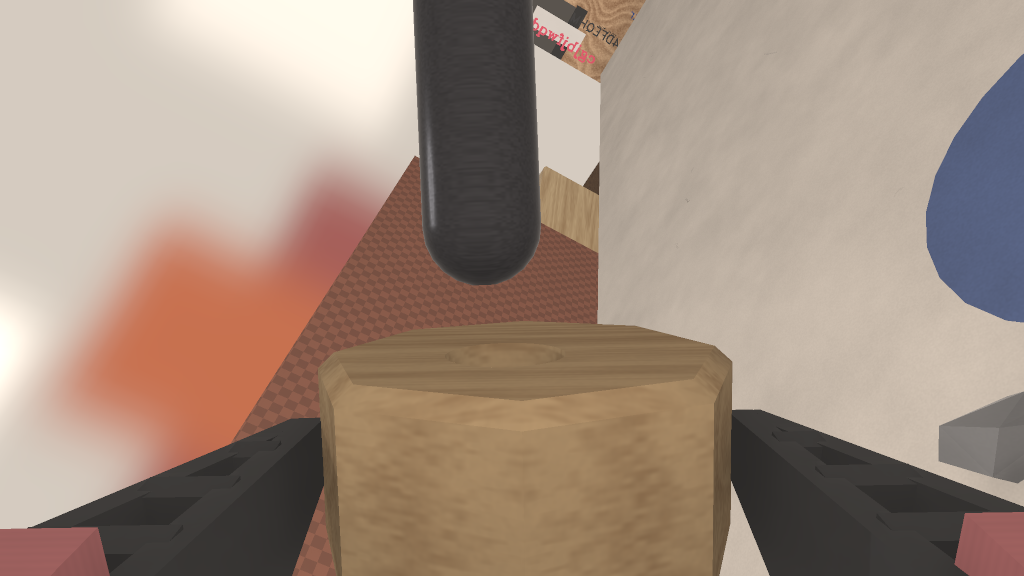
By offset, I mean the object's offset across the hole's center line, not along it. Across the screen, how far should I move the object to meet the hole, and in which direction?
2.3 mm to the right
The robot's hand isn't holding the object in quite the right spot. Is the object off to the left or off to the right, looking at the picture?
It's off to the left.
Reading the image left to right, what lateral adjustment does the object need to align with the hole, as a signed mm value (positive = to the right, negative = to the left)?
+2.3 mm
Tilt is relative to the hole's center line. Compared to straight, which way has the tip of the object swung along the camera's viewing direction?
Toward the camera
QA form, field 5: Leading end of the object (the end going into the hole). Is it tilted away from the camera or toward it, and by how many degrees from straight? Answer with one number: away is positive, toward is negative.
-5°
